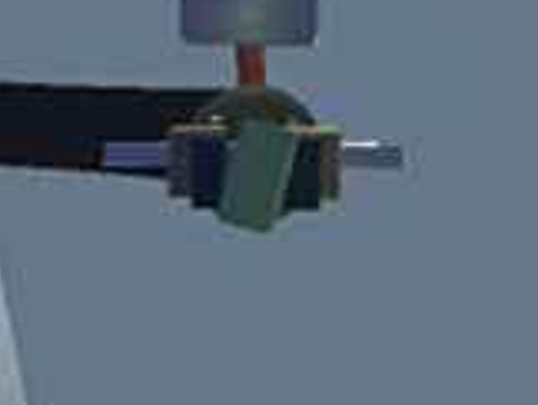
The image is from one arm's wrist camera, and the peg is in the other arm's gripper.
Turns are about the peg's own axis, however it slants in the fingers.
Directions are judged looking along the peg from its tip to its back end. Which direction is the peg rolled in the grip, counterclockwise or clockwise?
Clockwise
